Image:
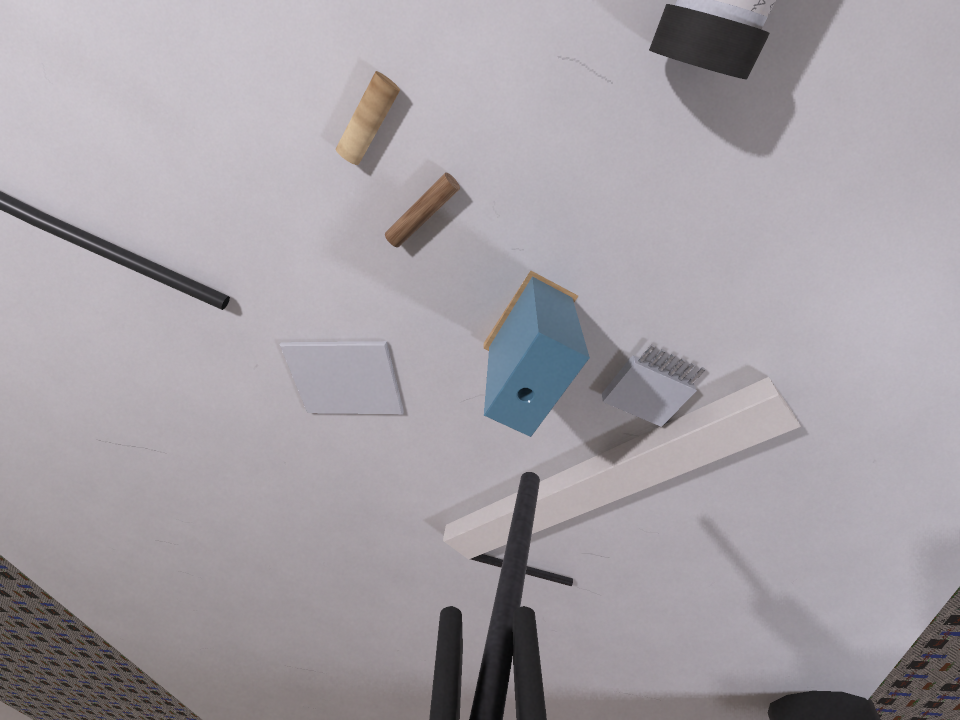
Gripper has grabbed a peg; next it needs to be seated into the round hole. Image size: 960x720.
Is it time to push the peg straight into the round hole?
No. Swing the peg's back end 8° right and 6° to the far side, pivoting on its tip. Move the peg 0.9 mm to the far side. Then slide it straight in.
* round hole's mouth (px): (525, 395)
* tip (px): (530, 479)
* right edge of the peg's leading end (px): (539, 480)
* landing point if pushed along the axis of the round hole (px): (525, 393)
